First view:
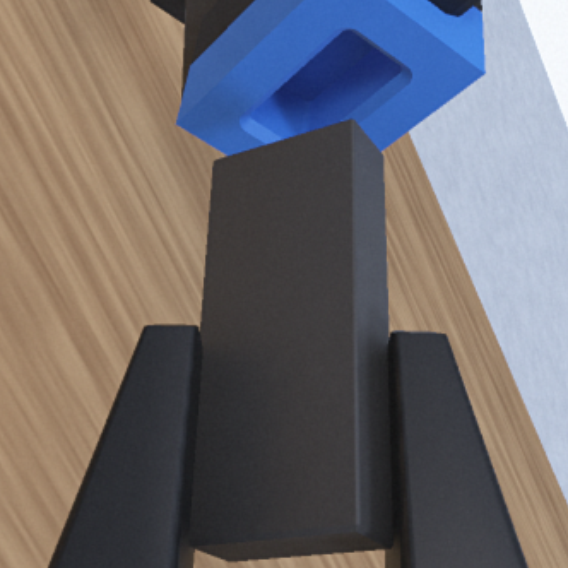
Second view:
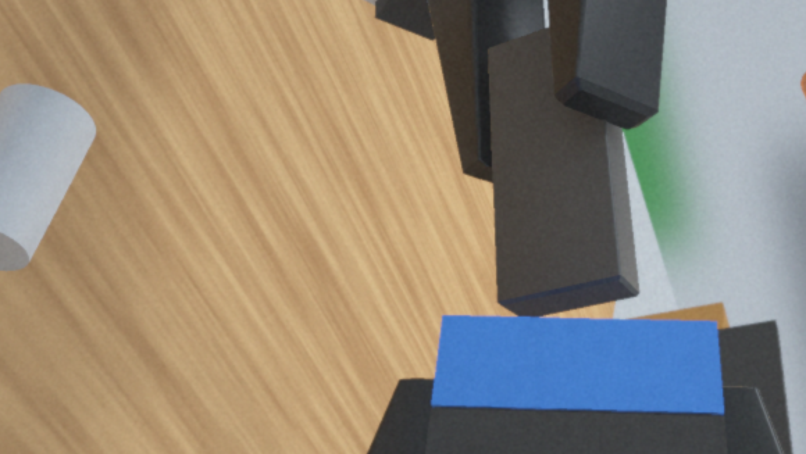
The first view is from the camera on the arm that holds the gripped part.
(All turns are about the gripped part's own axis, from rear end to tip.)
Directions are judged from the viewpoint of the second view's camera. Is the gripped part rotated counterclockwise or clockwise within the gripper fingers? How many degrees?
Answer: 29° clockwise
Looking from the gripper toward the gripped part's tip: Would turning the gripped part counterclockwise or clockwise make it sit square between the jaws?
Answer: Clockwise
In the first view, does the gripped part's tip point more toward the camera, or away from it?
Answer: Away
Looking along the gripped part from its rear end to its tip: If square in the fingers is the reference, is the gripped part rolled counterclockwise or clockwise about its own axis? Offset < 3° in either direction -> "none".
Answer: Counterclockwise
